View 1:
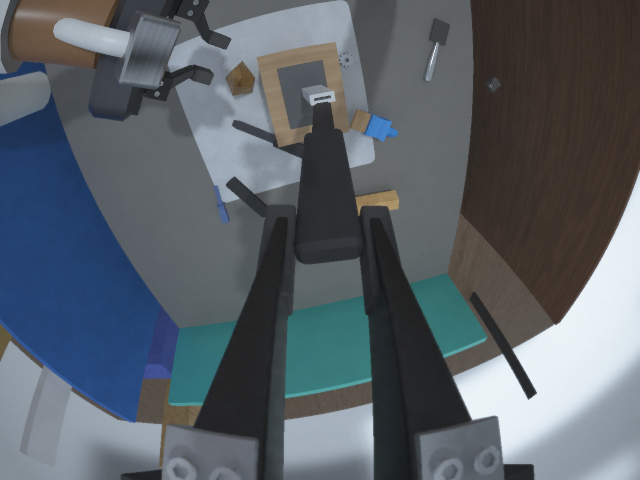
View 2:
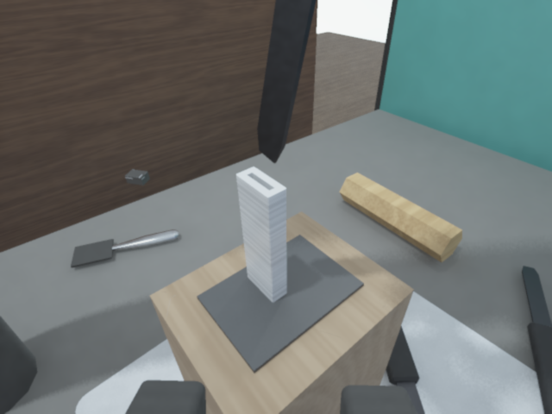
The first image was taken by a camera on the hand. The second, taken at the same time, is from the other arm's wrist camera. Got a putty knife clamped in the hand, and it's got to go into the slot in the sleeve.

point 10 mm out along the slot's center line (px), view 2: (258, 158)
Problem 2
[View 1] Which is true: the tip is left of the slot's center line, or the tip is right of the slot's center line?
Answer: left
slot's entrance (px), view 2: (260, 181)
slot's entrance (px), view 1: (322, 98)
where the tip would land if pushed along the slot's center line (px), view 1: (319, 100)
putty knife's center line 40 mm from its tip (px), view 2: (288, 39)
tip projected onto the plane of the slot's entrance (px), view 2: (268, 182)
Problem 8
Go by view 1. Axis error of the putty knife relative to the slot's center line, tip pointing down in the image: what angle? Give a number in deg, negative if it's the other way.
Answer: -7
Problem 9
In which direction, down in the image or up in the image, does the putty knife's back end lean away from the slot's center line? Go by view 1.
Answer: down
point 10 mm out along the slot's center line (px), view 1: (324, 99)
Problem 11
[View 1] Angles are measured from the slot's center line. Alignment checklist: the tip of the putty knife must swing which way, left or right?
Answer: left
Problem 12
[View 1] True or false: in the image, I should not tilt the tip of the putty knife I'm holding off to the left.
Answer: False
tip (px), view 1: (321, 102)
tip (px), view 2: (267, 156)
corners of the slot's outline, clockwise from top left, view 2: (246, 174), (252, 172), (274, 187), (269, 190)
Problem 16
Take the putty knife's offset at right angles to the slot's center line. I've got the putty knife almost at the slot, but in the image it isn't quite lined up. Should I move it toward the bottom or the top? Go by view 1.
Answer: top
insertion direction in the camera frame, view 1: [-0.15, -0.58, 0.80]
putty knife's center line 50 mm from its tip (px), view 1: (323, 124)
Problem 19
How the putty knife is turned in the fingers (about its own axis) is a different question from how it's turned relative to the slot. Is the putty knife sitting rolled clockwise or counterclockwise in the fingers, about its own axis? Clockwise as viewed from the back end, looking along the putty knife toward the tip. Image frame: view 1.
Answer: counterclockwise
